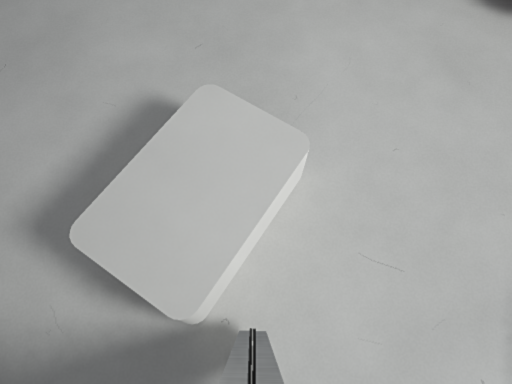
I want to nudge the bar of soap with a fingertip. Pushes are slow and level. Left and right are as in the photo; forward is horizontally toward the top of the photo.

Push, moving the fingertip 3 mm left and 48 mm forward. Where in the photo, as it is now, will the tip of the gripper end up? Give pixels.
[244, 209]

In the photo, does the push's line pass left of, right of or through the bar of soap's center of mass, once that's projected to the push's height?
Right of it

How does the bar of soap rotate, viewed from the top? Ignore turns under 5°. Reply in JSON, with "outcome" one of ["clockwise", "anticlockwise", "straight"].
{"outcome": "anticlockwise"}
